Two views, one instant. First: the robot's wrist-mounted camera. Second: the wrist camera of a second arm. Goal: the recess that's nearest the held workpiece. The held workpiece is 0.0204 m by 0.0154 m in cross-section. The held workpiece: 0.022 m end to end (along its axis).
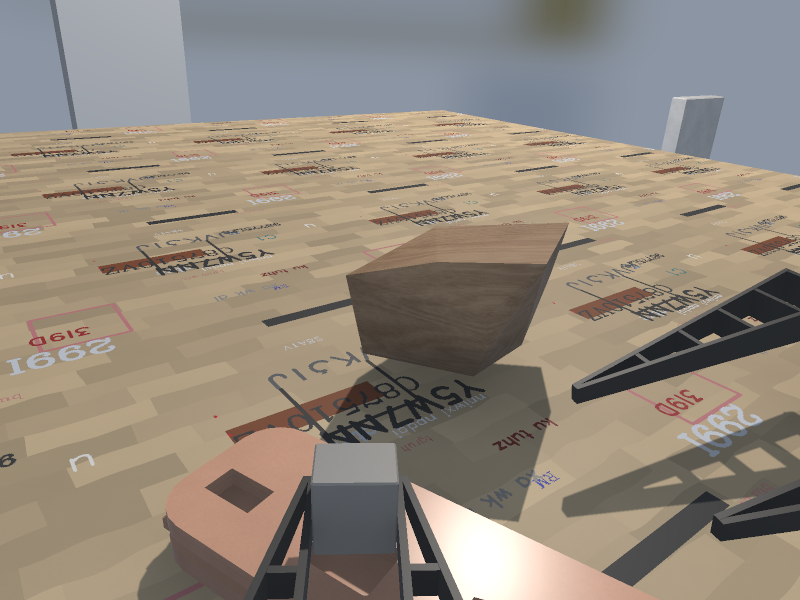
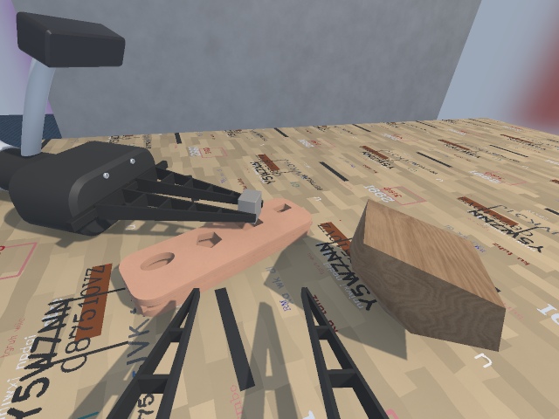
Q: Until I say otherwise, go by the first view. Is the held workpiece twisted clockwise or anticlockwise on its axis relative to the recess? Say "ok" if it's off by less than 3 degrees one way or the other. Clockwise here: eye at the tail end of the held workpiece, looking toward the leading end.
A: Anticlockwise
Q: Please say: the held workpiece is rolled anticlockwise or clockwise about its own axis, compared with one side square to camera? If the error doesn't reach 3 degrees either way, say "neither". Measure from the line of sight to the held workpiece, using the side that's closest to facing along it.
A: neither
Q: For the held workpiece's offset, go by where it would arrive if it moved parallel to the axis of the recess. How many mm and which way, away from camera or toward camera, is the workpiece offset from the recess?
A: 1.0 mm away from the camera.
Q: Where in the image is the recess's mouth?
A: [351, 553]
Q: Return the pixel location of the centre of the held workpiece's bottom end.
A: [354, 531]
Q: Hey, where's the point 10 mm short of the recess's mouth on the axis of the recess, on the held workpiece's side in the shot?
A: [351, 524]
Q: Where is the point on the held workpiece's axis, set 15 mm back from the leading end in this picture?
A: [355, 485]
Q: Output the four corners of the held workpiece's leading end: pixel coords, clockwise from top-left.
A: [318, 511], [391, 510], [394, 553], [314, 554]
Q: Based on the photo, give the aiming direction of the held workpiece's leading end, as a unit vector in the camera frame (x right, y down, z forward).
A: [-0.04, 0.91, 0.41]
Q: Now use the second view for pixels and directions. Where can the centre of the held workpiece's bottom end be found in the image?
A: [249, 216]
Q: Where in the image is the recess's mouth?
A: [248, 222]
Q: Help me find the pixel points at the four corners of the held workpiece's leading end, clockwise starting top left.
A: [245, 209], [260, 212], [254, 224], [238, 221]
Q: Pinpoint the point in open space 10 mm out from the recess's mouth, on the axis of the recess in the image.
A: [249, 213]
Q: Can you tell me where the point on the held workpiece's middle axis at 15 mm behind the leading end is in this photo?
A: [250, 202]
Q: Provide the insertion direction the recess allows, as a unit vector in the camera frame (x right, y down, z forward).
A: [-0.05, 0.84, 0.53]
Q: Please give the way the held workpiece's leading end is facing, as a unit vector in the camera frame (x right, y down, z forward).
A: [-0.06, 0.85, 0.53]
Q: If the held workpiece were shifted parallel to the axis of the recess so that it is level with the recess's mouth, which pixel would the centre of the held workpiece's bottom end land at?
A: [249, 223]
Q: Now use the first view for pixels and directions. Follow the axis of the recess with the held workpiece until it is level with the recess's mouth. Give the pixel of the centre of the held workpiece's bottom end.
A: [354, 550]
